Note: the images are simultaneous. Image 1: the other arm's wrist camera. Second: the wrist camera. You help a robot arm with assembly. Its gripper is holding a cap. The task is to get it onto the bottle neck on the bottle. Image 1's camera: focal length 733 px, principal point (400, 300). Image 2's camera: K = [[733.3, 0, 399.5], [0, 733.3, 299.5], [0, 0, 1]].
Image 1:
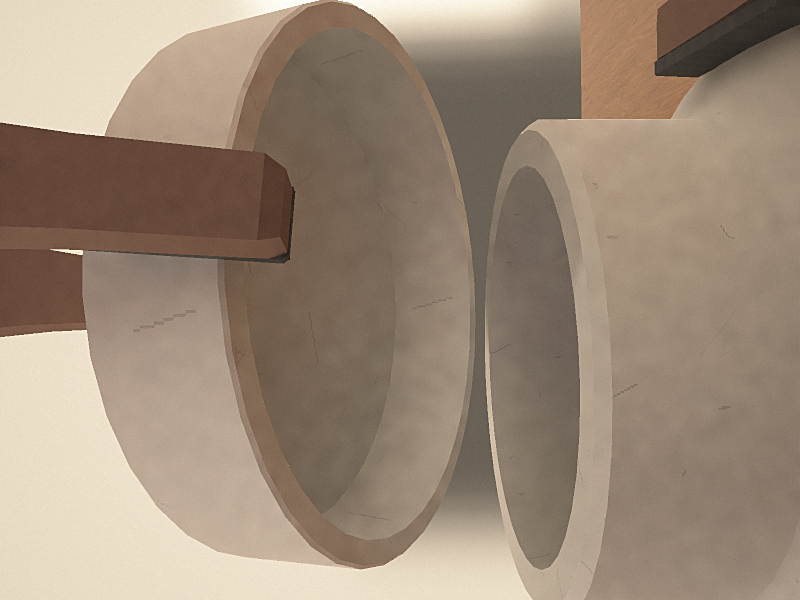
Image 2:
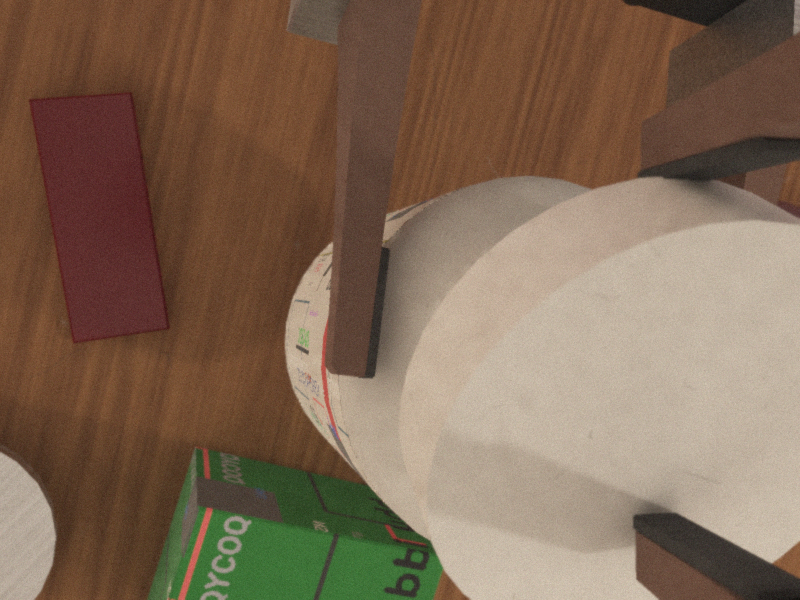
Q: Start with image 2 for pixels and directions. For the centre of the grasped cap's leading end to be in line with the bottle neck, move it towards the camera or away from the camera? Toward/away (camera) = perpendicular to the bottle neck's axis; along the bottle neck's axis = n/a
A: away

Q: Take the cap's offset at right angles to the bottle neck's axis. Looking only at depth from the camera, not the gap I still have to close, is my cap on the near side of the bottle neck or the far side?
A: It's on the near side.

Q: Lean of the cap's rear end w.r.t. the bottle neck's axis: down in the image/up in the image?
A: down
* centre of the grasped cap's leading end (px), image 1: (390, 283)
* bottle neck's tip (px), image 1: (522, 363)
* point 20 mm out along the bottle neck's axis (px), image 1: (311, 367)
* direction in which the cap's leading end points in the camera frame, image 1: [0.91, -0.06, -0.41]
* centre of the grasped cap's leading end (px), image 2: (616, 389)
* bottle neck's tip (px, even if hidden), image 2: (613, 390)
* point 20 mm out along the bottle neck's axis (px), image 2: (719, 416)
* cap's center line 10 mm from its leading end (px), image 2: (663, 446)
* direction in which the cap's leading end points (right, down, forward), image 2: [-0.22, -0.47, 0.85]
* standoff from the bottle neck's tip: 12.5 mm
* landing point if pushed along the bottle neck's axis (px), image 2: (561, 376)
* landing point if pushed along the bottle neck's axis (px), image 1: (523, 281)

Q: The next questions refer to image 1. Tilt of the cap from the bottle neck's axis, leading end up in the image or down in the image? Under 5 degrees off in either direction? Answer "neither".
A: neither
